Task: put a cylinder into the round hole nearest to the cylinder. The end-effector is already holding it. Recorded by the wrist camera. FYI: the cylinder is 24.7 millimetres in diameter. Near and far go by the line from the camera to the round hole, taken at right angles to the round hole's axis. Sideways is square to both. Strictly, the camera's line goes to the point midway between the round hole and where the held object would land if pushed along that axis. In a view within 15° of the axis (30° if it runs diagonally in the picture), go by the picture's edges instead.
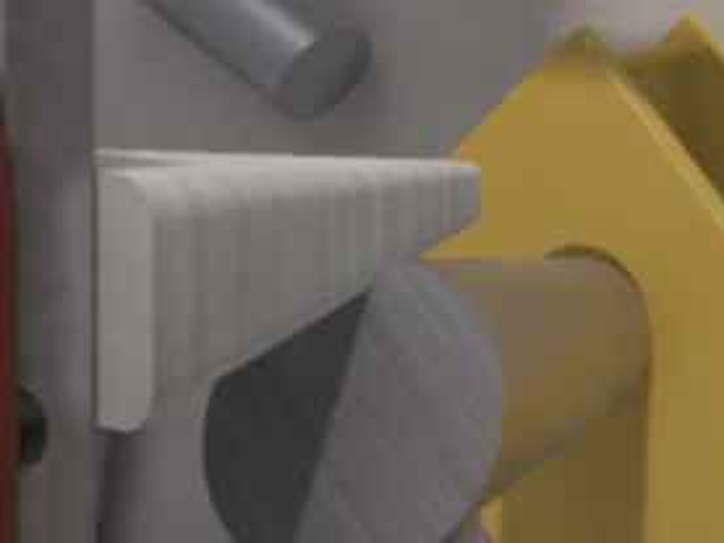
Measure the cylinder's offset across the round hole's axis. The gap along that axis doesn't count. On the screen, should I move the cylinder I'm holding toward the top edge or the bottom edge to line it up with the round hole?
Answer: top
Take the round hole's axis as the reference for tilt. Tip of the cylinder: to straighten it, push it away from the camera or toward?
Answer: Toward
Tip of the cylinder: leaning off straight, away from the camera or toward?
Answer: Away
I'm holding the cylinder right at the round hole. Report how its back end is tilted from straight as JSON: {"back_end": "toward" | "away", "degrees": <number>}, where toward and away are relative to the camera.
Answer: {"back_end": "toward", "degrees": 26}
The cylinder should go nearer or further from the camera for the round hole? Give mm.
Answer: Further, 2.1 mm.
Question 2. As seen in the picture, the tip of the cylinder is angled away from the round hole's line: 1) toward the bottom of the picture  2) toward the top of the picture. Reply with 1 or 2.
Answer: 1
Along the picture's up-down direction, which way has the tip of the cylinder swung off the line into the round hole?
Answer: Downward
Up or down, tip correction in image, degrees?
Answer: Up 3°
